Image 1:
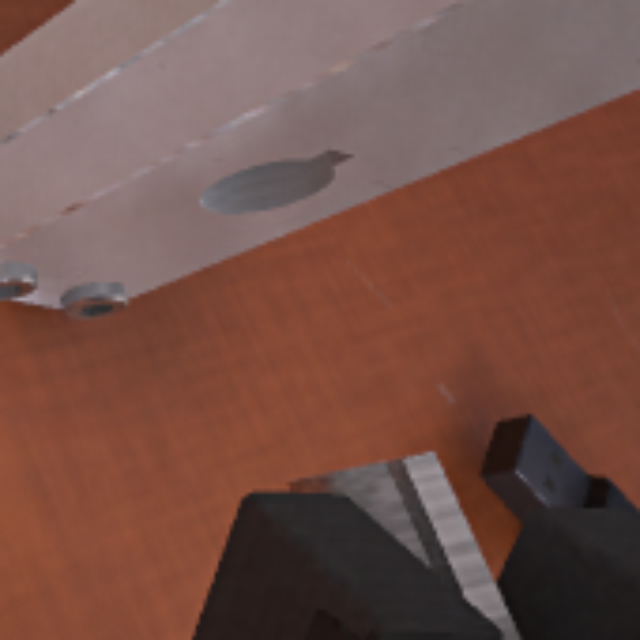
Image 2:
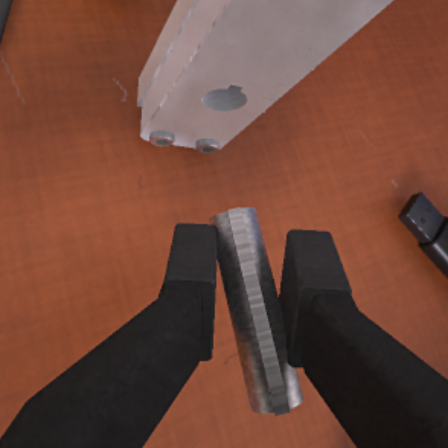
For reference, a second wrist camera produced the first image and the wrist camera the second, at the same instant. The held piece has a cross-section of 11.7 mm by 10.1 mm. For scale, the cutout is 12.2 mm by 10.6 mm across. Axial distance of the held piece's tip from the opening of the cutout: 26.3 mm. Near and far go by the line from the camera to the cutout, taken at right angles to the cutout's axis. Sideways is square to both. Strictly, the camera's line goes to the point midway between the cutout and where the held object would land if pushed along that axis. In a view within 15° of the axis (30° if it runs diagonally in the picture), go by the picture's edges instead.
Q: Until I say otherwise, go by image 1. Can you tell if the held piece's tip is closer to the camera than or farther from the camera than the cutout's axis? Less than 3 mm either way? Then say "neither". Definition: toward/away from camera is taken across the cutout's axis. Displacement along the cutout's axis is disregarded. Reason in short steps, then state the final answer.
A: Image 1: leading end at (356, 467), cutout at (266, 187)
Image 2: leading end at (232, 213), cutout at (224, 100)
Let g be the gap along the axis, d the offset away from image 1's camera, and s the offset to the right in image 1
s ≈ 0.8 mm
In image 1 it looks 24.7 mm out along the axis: 0.92 g + 0.4 d = 24.7
In image 2 it looks 1.4 mm across the axis (right is positive): 0.58 d + 0.82 s = 1.4
Solving: g = 26.3 mm, d = 1.3 mm
Final answer: neither
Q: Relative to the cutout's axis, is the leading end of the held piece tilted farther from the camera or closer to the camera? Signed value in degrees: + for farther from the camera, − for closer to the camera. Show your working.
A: If it were straight, the held piece would be seen about 79° from end-on
It's seen about 91° from end-on
Its rear end leans 91 - 79 = 12° farther from the camera, so its leading end points closer to the camera
Final answer: -12
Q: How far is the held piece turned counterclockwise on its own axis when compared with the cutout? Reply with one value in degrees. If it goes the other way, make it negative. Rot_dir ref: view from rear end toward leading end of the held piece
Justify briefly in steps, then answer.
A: Across its leading end, its midline runs from (300, 480) to (411, 454)
Matched to the cutout, that would run from (320, 476) to (389, 459)
So it's rolled about 23° counterclockwise
Final answer: +23
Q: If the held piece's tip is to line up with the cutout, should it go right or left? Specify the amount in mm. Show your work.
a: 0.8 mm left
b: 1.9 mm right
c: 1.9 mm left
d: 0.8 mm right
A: Leading end at (356, 467), cutout at (266, 187)
Gap along the axis ≈ 26.3 mm
Pushed straight in, it lands at (277, 191)
Its miss has a component of 10.1 px right
Scale that way ≈ 13.14 px/mm
Offset = 10.1 / 13.14 = 0.8 mm
Final answer: a
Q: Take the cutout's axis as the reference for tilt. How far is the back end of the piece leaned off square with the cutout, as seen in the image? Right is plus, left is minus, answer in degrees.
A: 7°
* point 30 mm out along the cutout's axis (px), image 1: (355, 508)
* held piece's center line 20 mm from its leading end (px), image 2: (255, 313)
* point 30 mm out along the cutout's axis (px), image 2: (225, 230)
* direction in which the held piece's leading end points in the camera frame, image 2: [-0.21, -0.94, 0.28]
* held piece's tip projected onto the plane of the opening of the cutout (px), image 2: (230, 101)
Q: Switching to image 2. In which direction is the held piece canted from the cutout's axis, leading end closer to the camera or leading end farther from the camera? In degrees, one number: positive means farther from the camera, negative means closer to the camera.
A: -6
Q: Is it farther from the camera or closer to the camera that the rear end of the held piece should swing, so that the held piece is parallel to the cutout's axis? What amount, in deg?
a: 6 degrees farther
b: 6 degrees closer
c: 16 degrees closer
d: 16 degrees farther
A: b
